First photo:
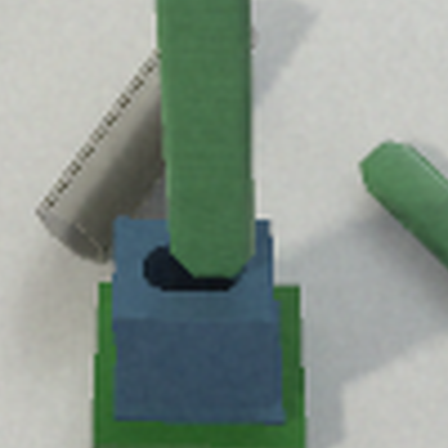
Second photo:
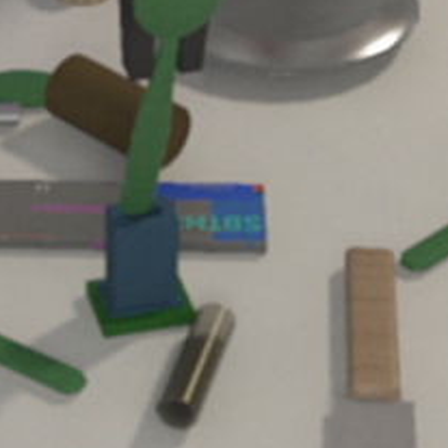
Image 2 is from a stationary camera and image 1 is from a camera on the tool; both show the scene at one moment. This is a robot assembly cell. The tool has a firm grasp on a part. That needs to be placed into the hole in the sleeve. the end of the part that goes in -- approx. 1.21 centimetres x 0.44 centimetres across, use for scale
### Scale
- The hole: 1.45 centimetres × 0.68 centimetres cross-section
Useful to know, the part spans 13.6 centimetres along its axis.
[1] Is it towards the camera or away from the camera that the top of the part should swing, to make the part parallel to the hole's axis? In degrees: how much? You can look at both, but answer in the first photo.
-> Towards, 19°
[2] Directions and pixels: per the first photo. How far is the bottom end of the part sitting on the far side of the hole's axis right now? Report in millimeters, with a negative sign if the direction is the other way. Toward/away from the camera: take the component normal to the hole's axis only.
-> -0.4
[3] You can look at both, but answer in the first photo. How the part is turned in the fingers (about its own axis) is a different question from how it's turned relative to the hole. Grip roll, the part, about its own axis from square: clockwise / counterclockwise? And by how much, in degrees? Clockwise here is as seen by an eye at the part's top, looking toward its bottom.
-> Clockwise, 5°
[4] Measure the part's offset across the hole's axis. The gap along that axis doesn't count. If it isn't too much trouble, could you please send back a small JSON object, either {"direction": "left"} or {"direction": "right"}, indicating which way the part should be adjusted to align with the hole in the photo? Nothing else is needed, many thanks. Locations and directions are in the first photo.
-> {"direction": "left"}
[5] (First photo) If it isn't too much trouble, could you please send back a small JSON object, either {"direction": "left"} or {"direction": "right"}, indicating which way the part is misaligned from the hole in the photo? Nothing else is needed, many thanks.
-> {"direction": "right"}
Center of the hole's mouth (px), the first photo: (192, 268)
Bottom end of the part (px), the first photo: (213, 268)
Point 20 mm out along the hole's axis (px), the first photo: (189, 207)
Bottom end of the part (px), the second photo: (134, 211)
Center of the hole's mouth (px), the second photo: (142, 212)
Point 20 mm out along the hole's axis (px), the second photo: (143, 165)
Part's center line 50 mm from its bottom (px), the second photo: (152, 125)
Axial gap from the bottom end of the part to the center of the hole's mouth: 0.7 mm
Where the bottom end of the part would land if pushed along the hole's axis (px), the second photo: (134, 213)
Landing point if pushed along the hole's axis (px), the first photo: (213, 270)
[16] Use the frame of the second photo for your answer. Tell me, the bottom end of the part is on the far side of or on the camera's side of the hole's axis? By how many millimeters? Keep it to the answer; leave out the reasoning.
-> Camera's side, 0.5 mm
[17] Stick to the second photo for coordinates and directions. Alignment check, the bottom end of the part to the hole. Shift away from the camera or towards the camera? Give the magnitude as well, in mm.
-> Away, 0.5 mm
